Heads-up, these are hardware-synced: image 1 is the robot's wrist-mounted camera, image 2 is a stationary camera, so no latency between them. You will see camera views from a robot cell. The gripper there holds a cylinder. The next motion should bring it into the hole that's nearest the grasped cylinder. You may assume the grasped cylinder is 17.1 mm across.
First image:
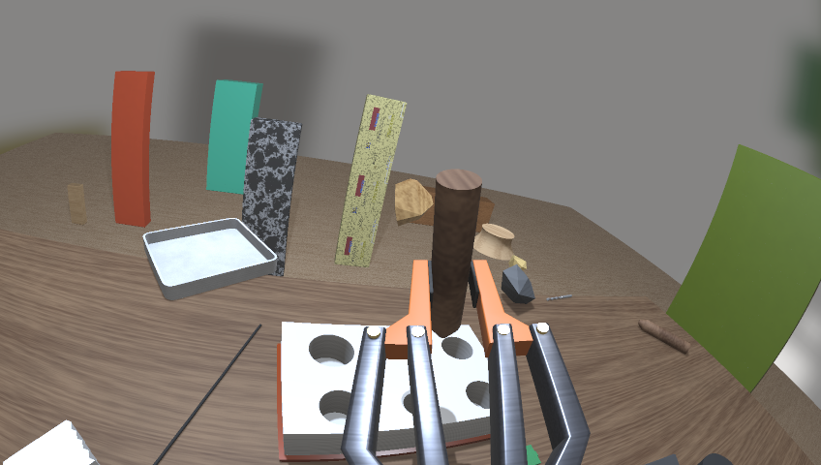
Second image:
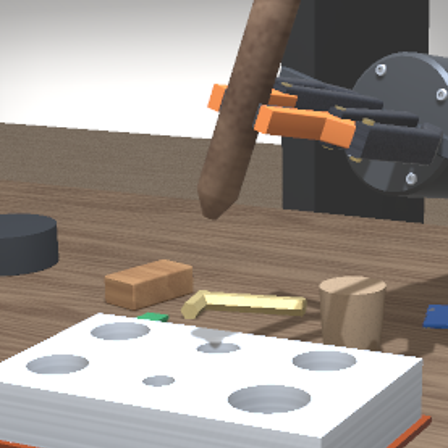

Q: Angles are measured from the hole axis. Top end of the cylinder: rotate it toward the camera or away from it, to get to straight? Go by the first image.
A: Away
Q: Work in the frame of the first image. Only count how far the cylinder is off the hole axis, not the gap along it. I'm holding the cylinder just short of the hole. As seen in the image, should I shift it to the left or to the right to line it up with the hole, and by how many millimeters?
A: To the right, 2.1 mm
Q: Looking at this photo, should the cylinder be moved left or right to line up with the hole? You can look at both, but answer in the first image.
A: It should be moved right.
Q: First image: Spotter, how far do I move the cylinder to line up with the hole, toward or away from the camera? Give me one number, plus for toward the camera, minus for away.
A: +3.3 mm
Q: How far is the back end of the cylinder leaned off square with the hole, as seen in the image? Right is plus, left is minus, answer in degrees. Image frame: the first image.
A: -8°
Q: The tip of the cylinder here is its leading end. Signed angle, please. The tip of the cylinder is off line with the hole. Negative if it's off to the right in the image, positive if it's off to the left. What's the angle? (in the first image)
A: -8°
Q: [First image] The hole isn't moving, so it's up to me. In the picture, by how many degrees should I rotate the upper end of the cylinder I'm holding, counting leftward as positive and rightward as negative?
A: -8°
